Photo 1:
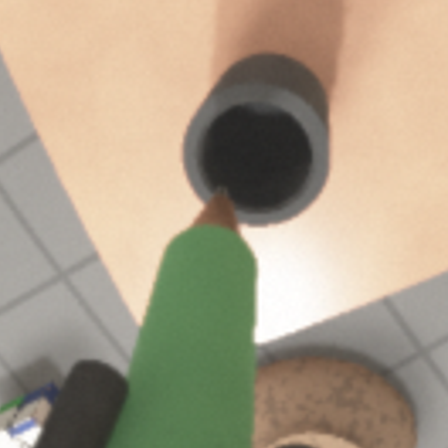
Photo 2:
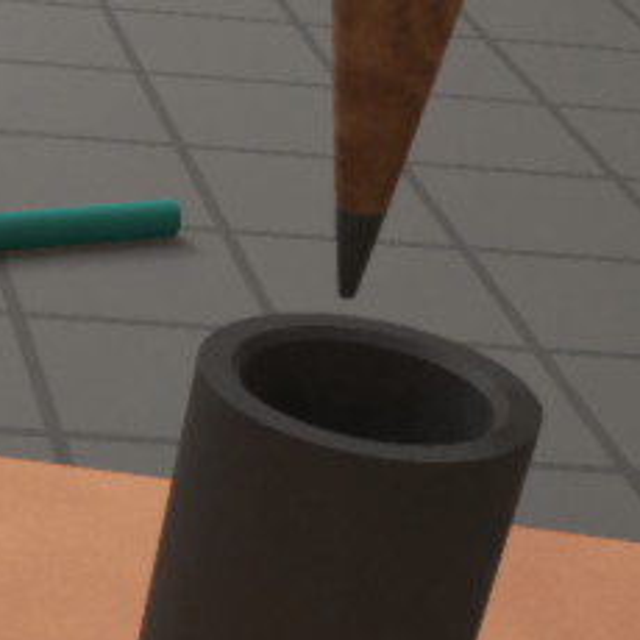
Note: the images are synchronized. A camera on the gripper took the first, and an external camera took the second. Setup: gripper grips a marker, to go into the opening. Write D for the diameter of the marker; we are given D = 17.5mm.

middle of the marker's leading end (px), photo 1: [222, 189]
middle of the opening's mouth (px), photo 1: [256, 157]
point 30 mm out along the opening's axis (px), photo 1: [243, 201]
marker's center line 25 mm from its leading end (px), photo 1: [214, 237]
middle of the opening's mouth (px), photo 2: [369, 383]
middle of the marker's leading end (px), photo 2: [346, 295]
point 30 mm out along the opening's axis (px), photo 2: [445, 83]
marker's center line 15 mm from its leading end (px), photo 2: [370, 151]
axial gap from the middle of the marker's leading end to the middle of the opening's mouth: 5.2 mm
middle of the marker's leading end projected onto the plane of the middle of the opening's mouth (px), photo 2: [334, 343]
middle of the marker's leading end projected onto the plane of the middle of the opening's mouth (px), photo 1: [225, 181]

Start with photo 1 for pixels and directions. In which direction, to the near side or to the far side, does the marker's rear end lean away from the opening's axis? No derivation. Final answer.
far side

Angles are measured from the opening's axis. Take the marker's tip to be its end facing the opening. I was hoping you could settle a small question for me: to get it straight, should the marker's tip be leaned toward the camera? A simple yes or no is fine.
No

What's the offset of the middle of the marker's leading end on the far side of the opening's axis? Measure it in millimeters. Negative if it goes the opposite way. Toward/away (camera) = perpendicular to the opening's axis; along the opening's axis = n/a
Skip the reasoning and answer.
7.9

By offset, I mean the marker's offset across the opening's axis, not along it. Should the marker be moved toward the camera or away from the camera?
toward the camera

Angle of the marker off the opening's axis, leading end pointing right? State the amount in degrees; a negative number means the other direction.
-4
